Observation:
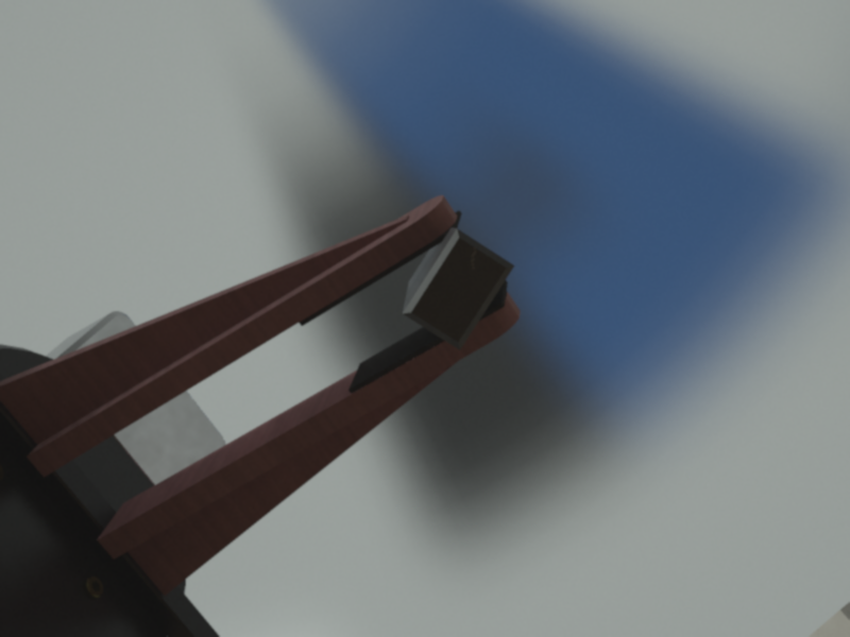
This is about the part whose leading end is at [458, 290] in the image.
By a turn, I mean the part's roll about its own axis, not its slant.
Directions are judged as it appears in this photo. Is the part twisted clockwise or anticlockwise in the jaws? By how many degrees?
anticlockwise, 23°
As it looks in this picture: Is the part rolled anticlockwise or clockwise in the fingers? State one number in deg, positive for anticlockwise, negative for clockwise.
23
